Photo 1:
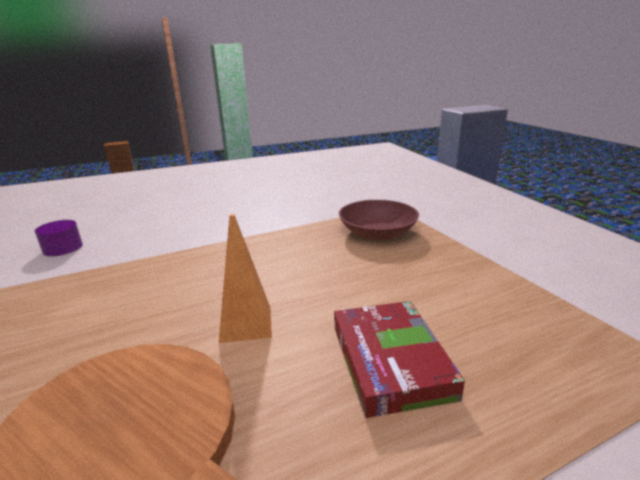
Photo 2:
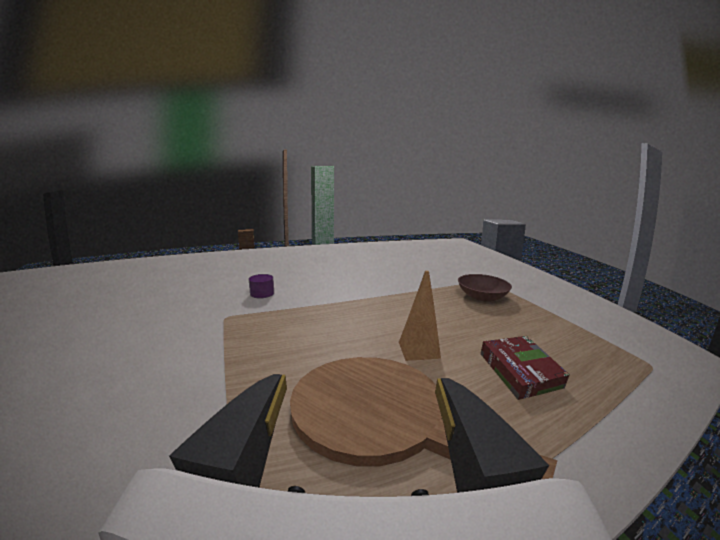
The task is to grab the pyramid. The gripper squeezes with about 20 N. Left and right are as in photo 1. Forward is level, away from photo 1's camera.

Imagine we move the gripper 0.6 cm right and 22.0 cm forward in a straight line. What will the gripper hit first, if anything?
Nothing
